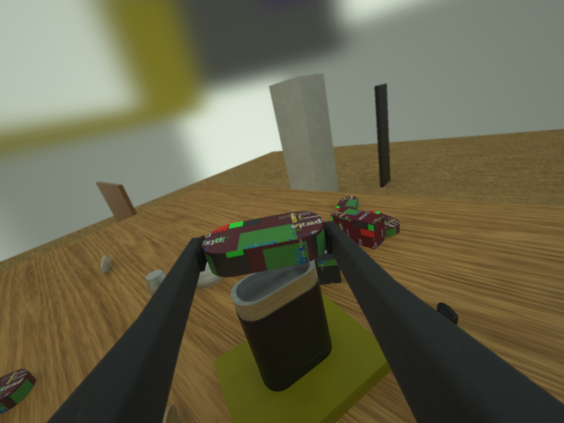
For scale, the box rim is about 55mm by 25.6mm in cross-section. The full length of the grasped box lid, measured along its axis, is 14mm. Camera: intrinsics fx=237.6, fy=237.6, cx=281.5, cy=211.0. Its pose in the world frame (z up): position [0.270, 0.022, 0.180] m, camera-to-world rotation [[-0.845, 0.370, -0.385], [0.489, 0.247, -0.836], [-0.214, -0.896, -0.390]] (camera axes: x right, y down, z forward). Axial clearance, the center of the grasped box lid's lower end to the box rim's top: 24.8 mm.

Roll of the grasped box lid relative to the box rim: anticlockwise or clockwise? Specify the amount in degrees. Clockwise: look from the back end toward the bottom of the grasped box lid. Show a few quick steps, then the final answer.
Across its bottom, its midline runs from (211, 263) to (324, 241)
Matched to the box rim, that would run from (211, 278) to (313, 231)
So it's rolled about 25° clockwise
=> Clockwise, 25 degrees
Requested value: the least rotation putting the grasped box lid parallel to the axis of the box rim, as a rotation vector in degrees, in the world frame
[1, 2, 0]
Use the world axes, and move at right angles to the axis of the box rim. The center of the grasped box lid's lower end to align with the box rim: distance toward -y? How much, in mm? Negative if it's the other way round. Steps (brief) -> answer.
Move to the right ≈ -0.4 mm, along [-0.95, 0.31, 0.00]
Move further from the camera ≈ 12.4 mm, along [-0.31, -0.95, 0.00]
y: -0.4 × 0.31 + 12.4 × -0.95 = -11.9 mm
=> 11.9
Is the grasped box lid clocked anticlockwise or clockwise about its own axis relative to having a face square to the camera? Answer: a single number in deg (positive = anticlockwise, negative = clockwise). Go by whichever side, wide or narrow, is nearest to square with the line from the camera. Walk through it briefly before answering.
Across its bottom, its midline runs from (211, 263) to (324, 241)
Square to the camera, that would run from (210, 266) to (322, 239)
So it's rolled about 6° clockwise
=> -6
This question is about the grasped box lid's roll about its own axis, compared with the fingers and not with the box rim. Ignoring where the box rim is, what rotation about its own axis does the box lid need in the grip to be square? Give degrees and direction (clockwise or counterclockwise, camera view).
2° counterclockwise
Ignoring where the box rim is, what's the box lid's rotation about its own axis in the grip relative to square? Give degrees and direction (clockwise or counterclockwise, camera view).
2° clockwise
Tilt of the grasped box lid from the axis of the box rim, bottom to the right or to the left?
Left
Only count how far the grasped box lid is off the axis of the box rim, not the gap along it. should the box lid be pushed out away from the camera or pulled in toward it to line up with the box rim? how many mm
pushed out away from the camera, 12.4 mm
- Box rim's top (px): (274, 276)
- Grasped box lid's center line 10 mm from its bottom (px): (264, 236)
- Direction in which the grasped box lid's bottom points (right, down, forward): [0.17, 0.91, 0.39]
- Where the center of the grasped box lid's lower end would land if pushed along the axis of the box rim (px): (278, 289)
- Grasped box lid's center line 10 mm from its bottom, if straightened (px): (263, 236)
